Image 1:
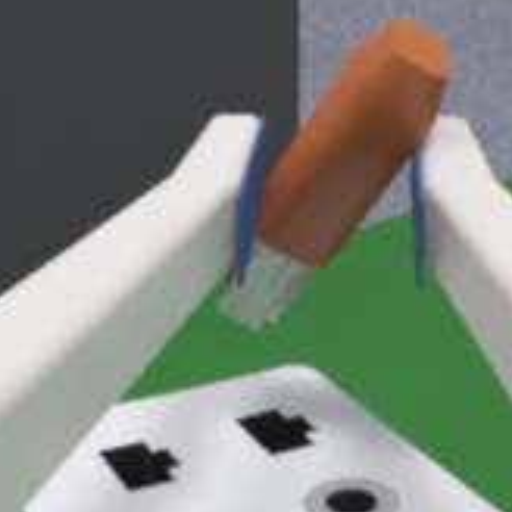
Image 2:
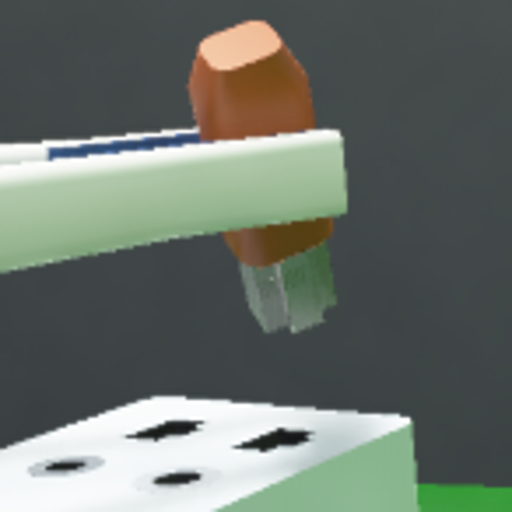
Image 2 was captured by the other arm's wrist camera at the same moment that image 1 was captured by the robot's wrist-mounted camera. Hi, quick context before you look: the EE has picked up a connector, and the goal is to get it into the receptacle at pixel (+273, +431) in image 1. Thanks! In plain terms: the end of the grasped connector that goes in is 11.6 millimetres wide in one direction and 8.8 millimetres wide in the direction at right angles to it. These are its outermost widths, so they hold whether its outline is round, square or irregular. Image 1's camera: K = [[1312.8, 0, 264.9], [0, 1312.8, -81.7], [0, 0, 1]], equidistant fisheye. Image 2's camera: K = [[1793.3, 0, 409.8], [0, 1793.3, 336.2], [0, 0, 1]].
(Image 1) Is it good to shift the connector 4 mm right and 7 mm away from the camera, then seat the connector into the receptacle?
No. That move goes the wrong way. Swing the connector's upper end 28.2 degrees left and 20.7 degrees away from the camera, pivoting on its tip. Roll it 32.2 degrees counterclockwise, as seen from its upper end. Move the connector 4 mm right and 7 mm toward the camera. Then guide it straight in.
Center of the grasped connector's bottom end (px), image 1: [243, 296]
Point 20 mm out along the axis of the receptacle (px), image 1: [272, 306]
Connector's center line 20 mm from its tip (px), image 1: [311, 202]
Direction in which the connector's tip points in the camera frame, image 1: [-0.47, 0.78, 0.41]
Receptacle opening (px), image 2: [273, 439]
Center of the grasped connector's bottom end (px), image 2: [293, 306]
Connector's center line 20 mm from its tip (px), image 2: [273, 207]
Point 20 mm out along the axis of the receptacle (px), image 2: [260, 307]
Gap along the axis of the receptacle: 18 mm
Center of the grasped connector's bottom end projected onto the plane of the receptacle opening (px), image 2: [304, 426]
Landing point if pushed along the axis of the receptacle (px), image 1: [245, 408]

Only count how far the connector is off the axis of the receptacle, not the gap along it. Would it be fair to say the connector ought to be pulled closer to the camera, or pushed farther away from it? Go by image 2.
pulled

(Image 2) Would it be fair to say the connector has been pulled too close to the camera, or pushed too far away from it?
pushed

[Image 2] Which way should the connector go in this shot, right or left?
It should go left.

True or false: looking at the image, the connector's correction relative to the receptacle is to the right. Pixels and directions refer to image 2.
False
